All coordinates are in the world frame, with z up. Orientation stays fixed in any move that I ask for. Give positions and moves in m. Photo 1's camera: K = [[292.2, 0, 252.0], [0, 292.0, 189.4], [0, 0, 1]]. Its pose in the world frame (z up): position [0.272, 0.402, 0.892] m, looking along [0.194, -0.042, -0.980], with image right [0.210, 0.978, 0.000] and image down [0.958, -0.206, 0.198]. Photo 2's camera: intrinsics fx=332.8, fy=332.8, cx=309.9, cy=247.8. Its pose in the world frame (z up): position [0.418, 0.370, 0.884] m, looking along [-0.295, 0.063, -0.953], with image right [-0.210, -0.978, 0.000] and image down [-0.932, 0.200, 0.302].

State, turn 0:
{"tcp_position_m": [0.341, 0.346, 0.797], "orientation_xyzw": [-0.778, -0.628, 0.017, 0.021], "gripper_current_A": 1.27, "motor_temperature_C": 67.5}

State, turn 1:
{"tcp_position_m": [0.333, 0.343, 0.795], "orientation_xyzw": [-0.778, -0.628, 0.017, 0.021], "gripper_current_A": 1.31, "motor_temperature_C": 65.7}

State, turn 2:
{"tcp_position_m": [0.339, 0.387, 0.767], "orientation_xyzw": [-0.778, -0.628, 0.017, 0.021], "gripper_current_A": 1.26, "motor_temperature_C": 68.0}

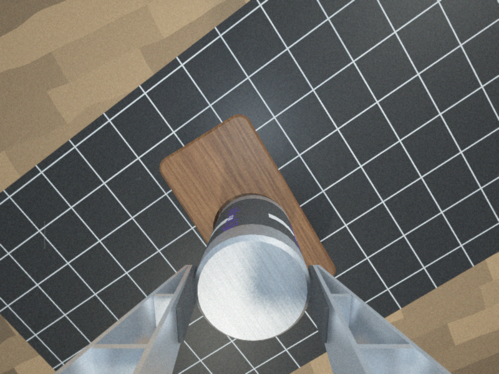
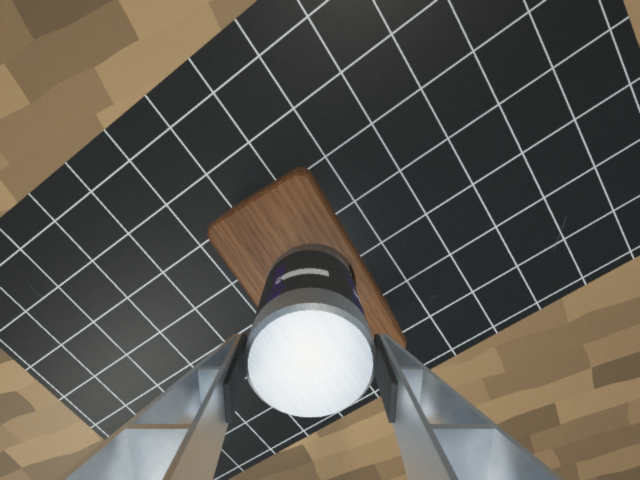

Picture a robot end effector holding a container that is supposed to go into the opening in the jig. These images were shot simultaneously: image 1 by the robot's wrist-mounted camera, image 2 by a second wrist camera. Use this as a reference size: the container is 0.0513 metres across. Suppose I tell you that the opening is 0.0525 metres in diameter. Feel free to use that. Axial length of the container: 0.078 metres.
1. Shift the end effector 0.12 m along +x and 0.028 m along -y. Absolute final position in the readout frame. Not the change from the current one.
[0.459, 0.359, 0.767]

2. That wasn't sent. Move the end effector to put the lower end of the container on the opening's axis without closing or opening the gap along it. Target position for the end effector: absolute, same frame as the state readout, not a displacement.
[0.338, 0.385, 0.767]

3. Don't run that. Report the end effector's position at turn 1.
[0.333, 0.343, 0.795]
